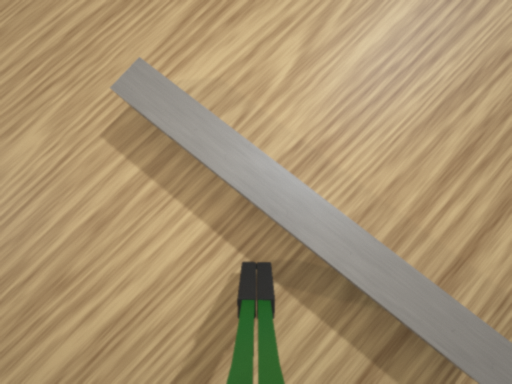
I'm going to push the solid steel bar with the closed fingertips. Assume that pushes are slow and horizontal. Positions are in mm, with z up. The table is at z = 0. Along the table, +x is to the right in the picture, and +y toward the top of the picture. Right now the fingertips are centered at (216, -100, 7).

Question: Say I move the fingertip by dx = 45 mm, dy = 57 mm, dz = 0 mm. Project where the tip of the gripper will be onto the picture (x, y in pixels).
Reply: (325, 181)

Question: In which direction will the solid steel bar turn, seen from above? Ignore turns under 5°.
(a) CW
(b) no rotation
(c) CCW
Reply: c

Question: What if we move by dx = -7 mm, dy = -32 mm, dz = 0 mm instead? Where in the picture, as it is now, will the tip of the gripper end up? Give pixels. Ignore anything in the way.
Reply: (245, 326)

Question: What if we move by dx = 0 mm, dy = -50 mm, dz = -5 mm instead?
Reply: (256, 353)

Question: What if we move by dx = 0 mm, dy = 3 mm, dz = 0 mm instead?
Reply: (255, 265)

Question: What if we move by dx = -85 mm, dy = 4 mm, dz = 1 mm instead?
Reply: (120, 263)
